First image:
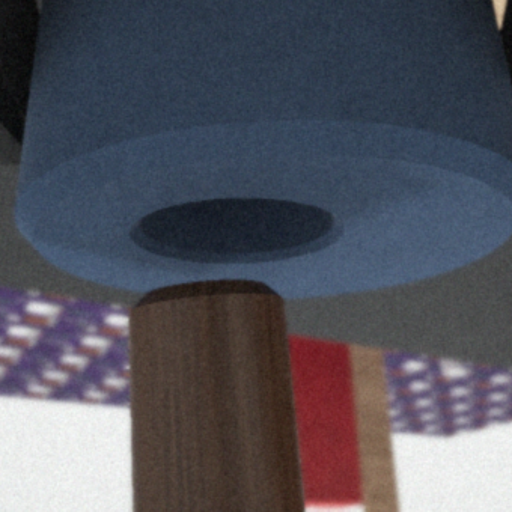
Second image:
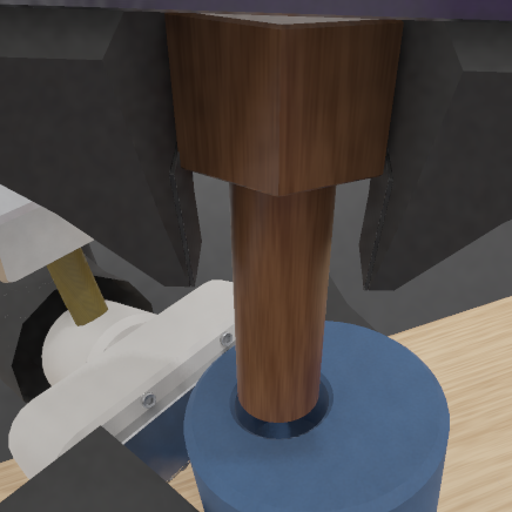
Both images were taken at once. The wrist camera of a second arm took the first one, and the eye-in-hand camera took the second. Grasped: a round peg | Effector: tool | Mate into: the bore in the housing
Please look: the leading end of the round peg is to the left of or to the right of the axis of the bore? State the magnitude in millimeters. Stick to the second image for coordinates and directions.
Left, 0.7 mm
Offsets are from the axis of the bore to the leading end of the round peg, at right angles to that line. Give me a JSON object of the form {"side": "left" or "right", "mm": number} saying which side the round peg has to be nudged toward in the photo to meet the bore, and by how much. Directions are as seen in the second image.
{"side": "right", "mm": 0.7}
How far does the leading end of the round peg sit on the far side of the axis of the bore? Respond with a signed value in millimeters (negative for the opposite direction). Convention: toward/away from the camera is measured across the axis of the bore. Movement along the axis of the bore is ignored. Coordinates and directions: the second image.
-5.3
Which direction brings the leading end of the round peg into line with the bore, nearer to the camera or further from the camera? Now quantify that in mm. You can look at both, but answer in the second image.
Further, 5.3 mm
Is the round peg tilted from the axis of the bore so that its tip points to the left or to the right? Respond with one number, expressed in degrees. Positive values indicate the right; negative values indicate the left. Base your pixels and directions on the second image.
-5
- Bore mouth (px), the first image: (238, 235)
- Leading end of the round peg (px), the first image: (206, 291)
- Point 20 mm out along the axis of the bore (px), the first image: (240, 408)
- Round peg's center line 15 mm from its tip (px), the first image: (214, 420)
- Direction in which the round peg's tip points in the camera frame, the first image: [-0.10, -0.93, 0.35]
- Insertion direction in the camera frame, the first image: [-0.04, -0.91, 0.42]
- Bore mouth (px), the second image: (281, 397)
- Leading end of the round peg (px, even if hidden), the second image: (278, 396)
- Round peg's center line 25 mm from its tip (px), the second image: (279, 313)
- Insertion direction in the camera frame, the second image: [0.07, 0.82, 0.57]
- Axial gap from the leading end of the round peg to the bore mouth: 6.0 mm
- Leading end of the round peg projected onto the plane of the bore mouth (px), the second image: (280, 413)
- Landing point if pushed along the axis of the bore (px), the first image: (206, 244)
